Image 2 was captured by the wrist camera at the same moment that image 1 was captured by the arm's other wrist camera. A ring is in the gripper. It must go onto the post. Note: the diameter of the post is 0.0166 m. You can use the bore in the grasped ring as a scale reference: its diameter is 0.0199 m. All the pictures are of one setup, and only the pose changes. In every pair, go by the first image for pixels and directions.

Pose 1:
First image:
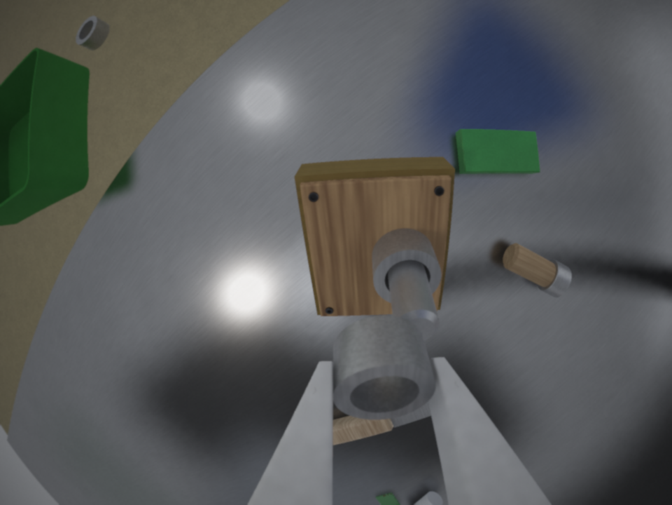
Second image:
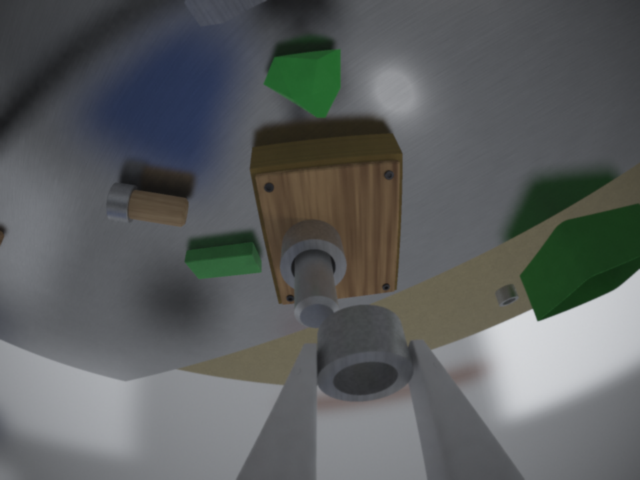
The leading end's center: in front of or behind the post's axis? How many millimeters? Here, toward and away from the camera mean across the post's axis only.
In front, 4 mm
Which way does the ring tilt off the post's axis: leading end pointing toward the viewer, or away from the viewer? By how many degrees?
0 deg
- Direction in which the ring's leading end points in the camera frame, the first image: [0.00, -0.52, 0.85]

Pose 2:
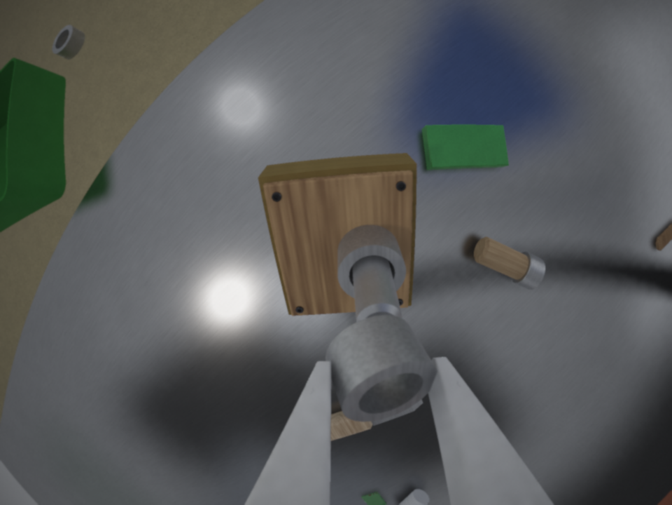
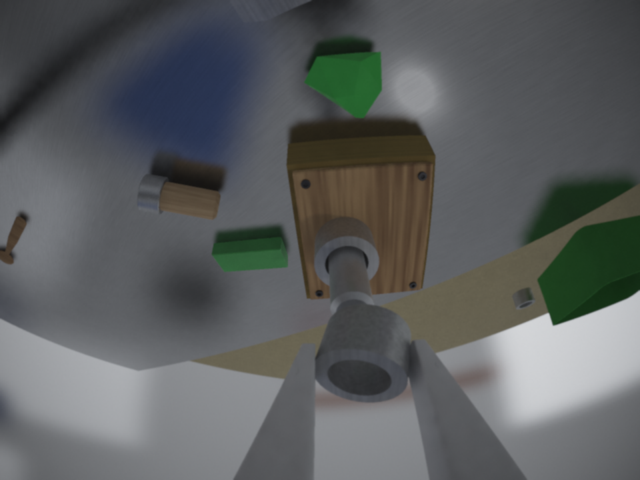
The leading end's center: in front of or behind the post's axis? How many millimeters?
In front, 1 mm
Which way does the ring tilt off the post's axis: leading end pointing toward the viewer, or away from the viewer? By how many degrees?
Toward, 3 deg
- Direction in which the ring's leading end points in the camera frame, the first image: [-0.26, -0.51, 0.82]
